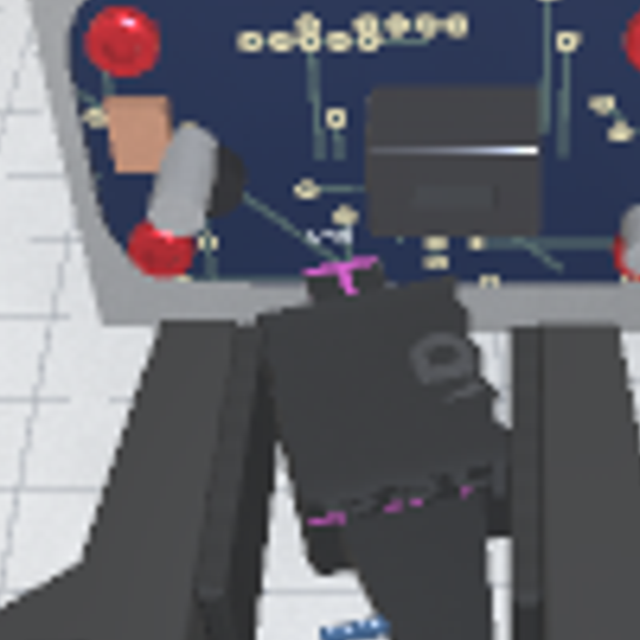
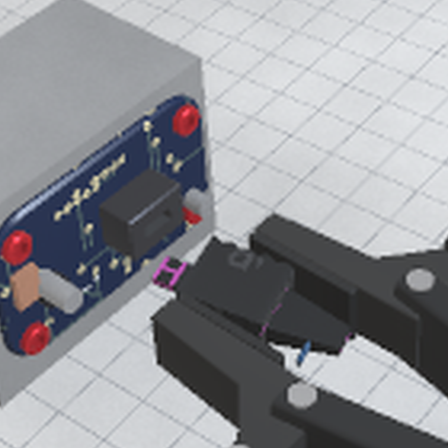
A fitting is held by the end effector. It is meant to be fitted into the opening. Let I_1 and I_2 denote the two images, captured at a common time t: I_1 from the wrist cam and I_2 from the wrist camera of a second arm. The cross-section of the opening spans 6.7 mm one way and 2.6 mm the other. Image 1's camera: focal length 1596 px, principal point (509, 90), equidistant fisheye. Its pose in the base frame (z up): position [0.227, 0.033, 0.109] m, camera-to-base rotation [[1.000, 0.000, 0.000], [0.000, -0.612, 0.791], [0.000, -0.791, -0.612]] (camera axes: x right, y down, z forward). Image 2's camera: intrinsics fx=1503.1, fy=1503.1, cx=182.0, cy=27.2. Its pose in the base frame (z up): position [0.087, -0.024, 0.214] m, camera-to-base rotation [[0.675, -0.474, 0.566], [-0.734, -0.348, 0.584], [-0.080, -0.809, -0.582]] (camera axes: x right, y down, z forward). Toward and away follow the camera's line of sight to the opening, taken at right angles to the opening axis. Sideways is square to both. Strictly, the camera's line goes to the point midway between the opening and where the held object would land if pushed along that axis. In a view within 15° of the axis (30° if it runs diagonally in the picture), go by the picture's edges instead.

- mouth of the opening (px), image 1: (453, 196)
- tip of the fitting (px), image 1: (342, 270)
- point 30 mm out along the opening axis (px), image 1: (441, 500)
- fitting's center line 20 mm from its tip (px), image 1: (402, 489)
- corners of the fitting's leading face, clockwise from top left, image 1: (303, 270), (379, 255), (380, 270), (305, 284)
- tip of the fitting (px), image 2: (159, 269)
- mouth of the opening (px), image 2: (158, 223)
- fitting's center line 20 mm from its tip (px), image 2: (263, 310)
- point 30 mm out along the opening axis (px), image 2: (285, 297)
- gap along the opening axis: 8.0 mm
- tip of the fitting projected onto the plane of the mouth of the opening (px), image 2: (127, 249)
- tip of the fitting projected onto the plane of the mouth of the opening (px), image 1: (350, 199)
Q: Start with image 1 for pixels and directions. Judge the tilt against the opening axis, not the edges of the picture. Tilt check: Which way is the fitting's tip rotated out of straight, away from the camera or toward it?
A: The tip is rotated 5° toward the camera.
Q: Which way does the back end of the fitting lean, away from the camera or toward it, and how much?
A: Away from the camera, 5 degrees.
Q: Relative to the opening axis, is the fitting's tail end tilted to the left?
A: no
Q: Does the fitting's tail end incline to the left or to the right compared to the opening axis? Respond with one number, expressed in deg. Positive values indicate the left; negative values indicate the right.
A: -16
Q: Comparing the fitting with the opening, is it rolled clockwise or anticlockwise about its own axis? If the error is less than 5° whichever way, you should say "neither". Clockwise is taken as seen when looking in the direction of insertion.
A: neither
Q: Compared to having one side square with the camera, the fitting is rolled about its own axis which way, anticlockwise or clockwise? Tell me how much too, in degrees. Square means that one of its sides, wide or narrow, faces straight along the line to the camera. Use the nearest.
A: 6° clockwise
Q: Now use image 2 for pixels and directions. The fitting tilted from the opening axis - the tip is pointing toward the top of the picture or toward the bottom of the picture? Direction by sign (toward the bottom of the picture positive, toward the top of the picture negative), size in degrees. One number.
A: 9
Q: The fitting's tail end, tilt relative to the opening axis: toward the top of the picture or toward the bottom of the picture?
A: up
